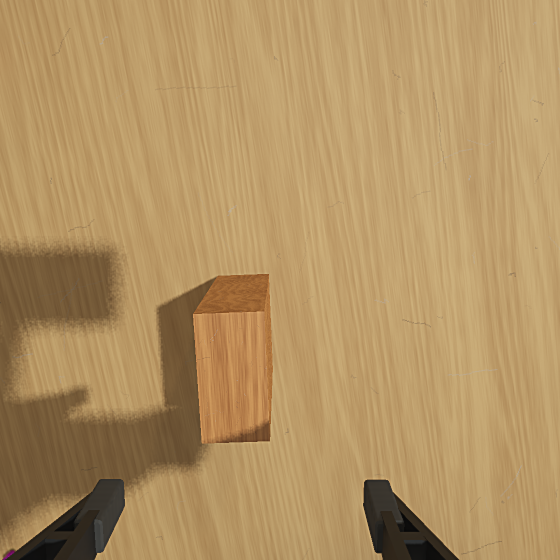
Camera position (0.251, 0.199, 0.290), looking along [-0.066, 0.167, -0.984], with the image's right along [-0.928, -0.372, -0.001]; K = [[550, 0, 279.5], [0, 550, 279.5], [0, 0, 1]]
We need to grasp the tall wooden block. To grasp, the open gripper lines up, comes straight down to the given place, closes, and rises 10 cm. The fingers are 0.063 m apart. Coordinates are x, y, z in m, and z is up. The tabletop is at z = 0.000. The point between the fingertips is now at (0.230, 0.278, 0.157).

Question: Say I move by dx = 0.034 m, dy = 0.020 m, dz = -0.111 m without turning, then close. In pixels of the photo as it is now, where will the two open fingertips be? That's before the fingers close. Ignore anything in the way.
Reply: (108, 370) and (243, 370)

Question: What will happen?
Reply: A finger hits the tall wooden block on the way in.
